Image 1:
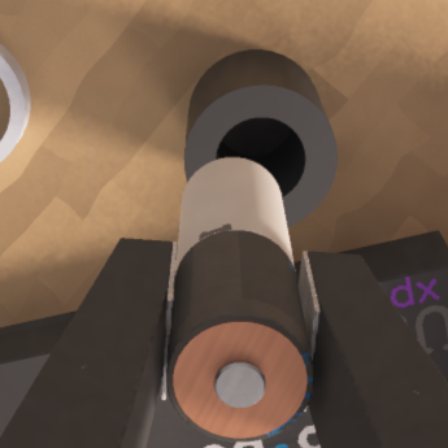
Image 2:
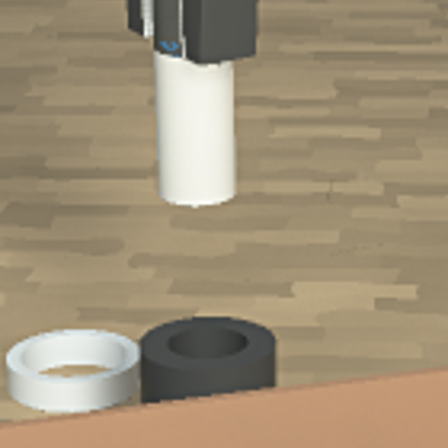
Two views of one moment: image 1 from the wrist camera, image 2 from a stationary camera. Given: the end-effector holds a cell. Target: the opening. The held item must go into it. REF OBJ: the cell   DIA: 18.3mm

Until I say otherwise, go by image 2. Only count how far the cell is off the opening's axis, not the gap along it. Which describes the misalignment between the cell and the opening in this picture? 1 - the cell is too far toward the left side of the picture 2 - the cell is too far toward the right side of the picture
1
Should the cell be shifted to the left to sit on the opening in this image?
No
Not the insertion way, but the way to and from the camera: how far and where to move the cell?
7.1 mm closer to the camera
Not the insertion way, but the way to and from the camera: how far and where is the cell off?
7.1 mm too far from the camera
